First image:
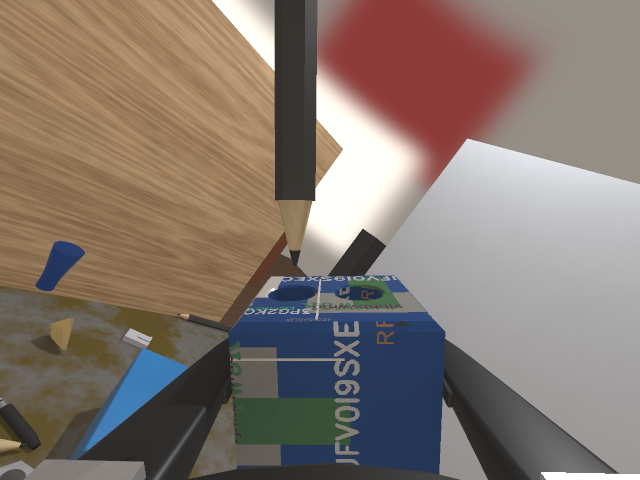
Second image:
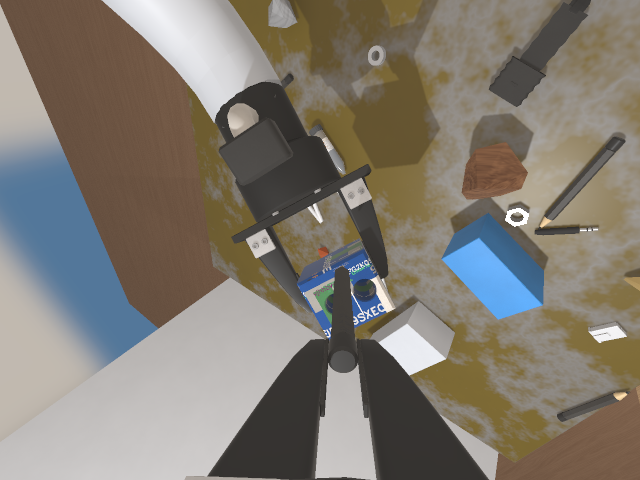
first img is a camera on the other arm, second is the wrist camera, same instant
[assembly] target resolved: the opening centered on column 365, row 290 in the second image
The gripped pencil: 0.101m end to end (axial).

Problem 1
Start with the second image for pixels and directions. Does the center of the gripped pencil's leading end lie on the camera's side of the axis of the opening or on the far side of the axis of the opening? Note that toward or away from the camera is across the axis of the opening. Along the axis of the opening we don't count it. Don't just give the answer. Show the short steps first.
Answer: The second image: leading end at [341, 266], opening at [365, 290]
The first image: leading end at [294, 265], opening at [291, 292]
Let g be the gap along the axis, d the offset away from the second image's camera, and s the offset to the right in the second image
s ≈ -12.8 mm
In the second image it looks -18.4 mm out along the axis: 0.33 g + 0.94 d + 0.08 s = -18.4
In the first image it looks 6.4 mm out along the axis: 0.95 g + 0.28 d + 0.13 s = 6.4
Solving: g = 15.5 mm, d = -23.9 mm
Answer: Camera's side

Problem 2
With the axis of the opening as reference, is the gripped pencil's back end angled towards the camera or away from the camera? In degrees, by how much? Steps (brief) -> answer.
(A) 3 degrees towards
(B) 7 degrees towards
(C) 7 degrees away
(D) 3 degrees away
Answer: If it were straight, the gripped pencil would be seen about 14° from end-on
It's seen about 17° from end-on
Its back end leans 17 - 14 = 3° away from the camera, so its leading end points towards the camera
Answer: D

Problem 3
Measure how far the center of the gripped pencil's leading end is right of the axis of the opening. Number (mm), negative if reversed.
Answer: -12.8
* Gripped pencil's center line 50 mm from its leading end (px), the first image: [295, 50]
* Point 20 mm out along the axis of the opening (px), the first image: [289, 234]
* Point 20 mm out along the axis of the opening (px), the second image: [367, 300]
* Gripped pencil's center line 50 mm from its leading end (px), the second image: [342, 296]
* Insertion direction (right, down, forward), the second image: [0.06, -0.16, 0.98]
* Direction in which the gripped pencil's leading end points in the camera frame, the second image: [0.07, -0.21, 0.98]
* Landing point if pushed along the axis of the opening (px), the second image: [341, 260]
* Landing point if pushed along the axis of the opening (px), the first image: [296, 325]
